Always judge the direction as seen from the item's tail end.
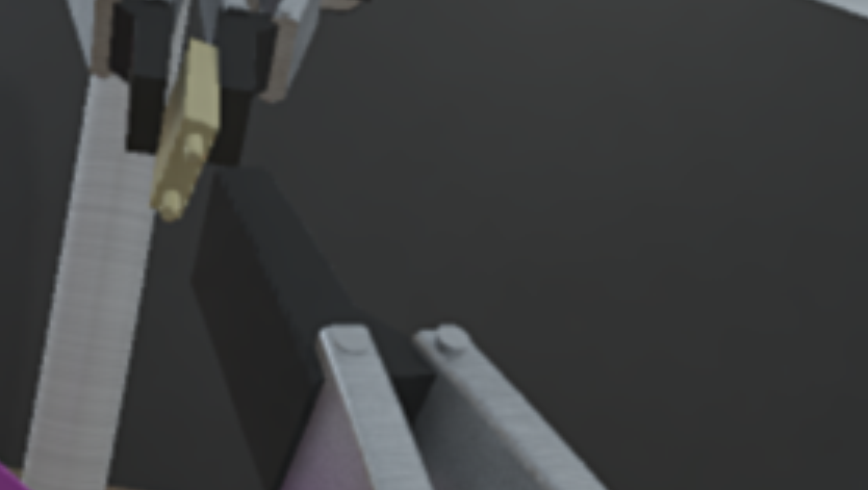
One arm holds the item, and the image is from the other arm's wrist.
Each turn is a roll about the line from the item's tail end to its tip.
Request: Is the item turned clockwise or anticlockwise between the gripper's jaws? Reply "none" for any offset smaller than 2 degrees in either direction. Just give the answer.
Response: anticlockwise
